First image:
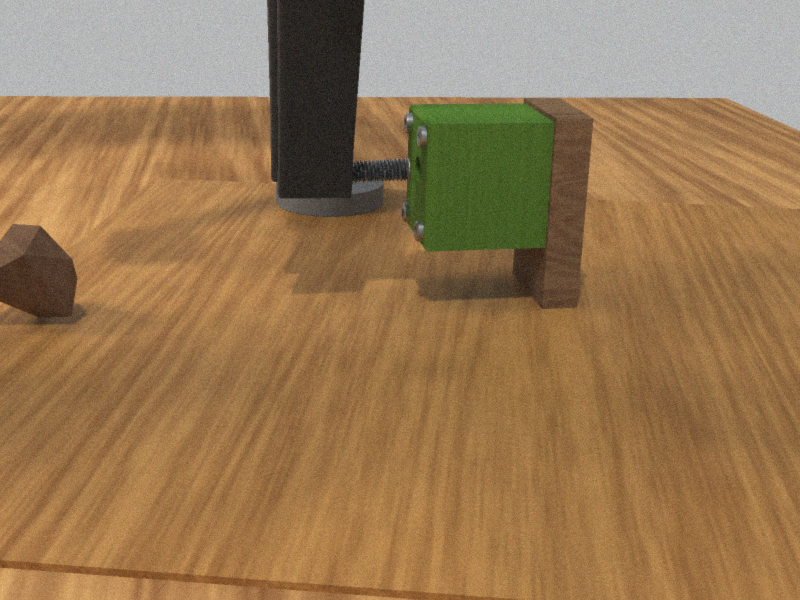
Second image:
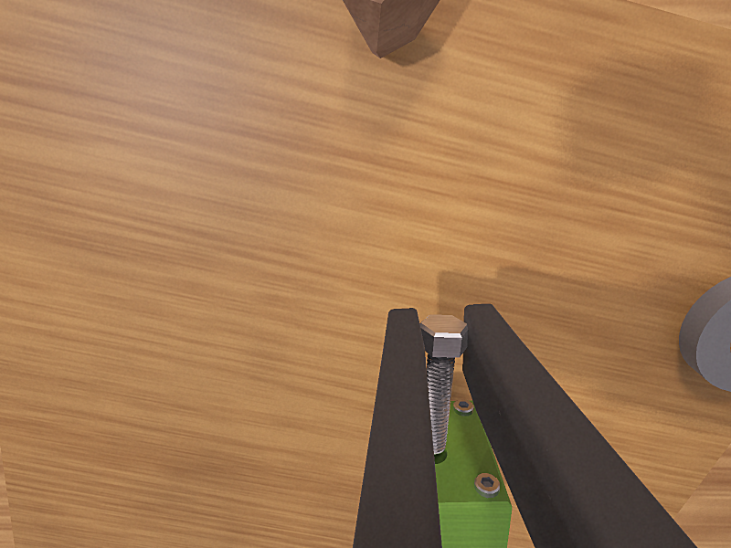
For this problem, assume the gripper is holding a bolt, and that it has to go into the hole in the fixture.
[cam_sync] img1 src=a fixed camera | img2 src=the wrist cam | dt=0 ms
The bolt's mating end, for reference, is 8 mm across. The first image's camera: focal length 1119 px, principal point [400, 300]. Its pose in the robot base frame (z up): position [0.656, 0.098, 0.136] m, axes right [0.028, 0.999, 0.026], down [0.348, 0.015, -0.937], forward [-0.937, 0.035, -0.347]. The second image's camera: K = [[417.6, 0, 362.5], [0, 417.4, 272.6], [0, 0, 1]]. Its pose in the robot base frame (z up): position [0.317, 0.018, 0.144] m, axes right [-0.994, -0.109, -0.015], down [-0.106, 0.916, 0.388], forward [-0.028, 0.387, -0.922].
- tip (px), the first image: [409, 169]
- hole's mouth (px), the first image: [417, 169]
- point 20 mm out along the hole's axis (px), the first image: [359, 170]
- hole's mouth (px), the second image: [432, 452]
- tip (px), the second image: [432, 445]
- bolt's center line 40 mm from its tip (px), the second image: [443, 329]
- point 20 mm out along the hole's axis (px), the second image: [433, 400]
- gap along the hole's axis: 2.9 mm
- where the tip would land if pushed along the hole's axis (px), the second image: [432, 452]
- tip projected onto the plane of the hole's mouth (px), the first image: [417, 169]

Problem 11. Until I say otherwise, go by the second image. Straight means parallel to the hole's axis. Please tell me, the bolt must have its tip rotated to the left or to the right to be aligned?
To the right.

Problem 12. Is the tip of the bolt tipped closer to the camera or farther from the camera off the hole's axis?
closer

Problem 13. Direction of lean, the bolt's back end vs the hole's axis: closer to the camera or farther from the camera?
farther
